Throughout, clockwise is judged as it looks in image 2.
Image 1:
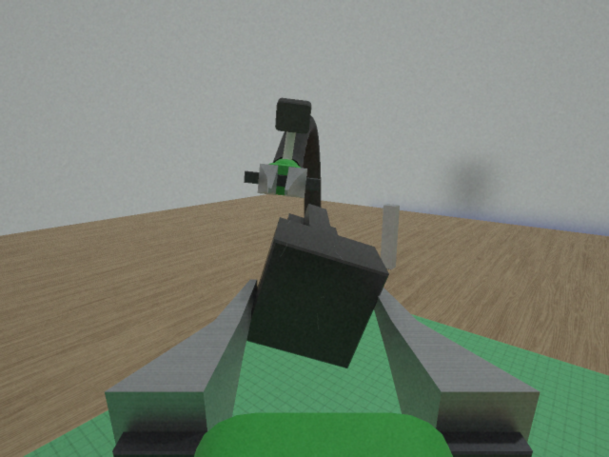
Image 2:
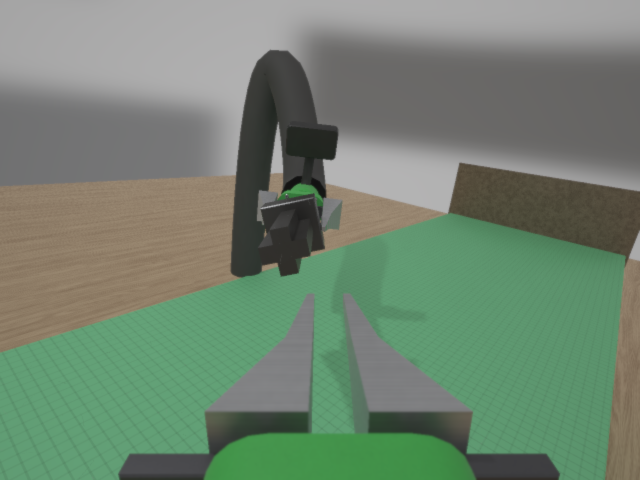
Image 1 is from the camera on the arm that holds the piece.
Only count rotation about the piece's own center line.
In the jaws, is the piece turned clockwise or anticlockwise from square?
Anticlockwise
